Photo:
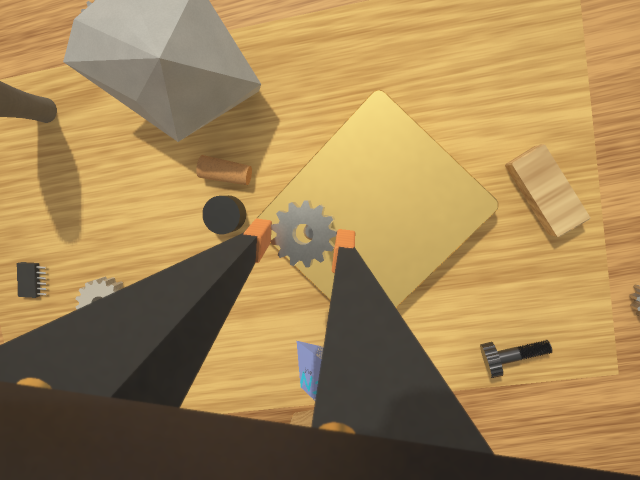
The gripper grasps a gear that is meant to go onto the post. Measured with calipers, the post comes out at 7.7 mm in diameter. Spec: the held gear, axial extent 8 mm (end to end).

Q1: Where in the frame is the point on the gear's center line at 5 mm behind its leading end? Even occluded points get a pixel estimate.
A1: [303, 233]
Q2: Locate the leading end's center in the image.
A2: [305, 232]
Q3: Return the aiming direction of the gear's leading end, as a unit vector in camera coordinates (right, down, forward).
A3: [0.11, -0.09, 0.99]
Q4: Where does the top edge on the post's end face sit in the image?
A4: [312, 224]
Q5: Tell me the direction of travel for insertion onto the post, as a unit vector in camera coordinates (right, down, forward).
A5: [0.12, -0.11, 0.99]
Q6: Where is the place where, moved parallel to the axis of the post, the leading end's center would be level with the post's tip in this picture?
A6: [312, 228]
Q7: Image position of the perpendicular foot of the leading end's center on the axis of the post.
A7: [305, 236]
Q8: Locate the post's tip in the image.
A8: [312, 231]
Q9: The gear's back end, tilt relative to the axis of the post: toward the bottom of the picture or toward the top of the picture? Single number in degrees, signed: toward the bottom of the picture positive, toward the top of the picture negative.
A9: -1.4
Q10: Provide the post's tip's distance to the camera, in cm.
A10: 20.2 cm
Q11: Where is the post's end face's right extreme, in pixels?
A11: [318, 231]
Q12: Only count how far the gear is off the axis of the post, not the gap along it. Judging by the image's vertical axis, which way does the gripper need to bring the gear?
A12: Down
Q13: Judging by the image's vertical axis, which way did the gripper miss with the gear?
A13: Up
